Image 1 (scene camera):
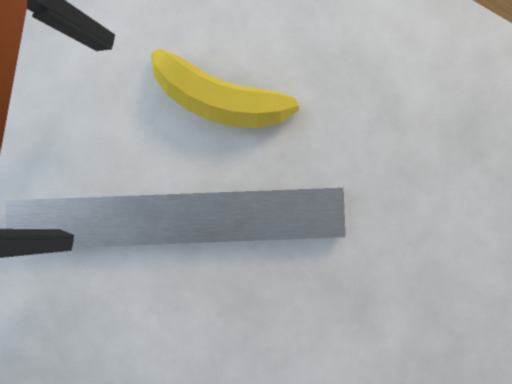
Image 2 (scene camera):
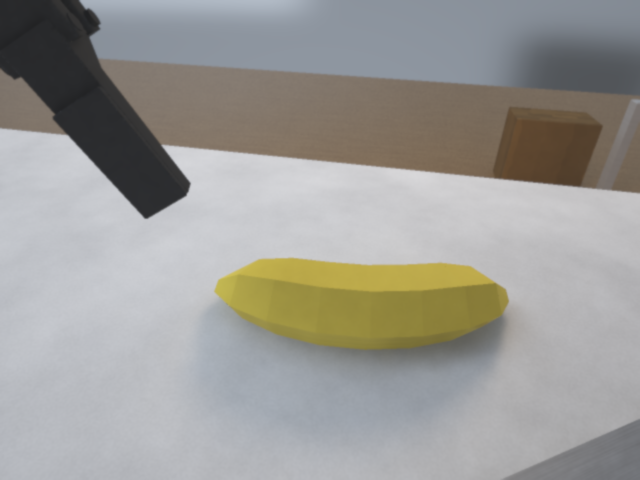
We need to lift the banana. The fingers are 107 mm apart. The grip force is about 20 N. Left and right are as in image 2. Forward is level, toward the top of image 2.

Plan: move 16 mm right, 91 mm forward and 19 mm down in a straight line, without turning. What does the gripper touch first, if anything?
Nothing
